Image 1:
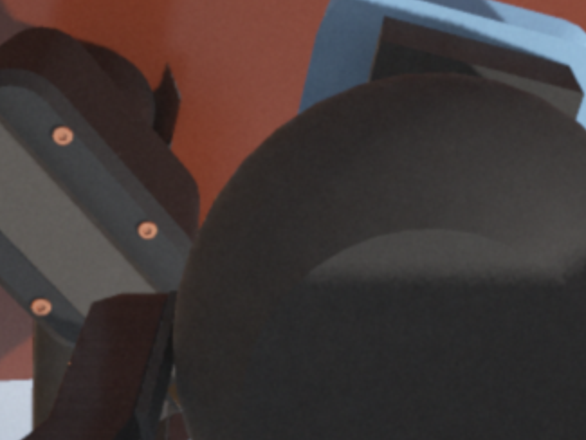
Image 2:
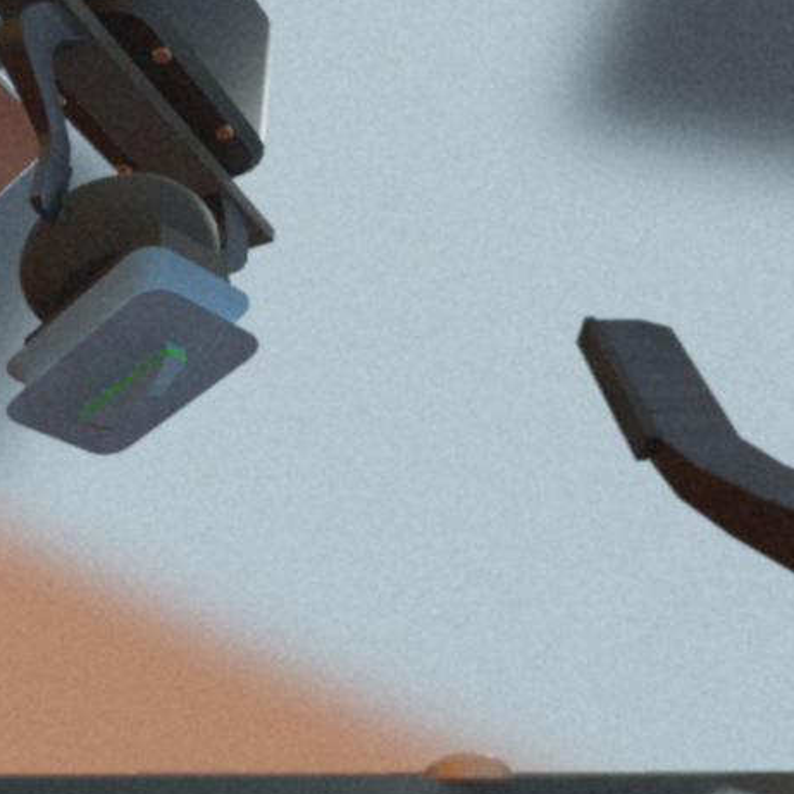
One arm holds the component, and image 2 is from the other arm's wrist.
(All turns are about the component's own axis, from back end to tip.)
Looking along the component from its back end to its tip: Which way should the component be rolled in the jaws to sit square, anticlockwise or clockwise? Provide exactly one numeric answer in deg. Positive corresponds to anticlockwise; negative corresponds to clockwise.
15
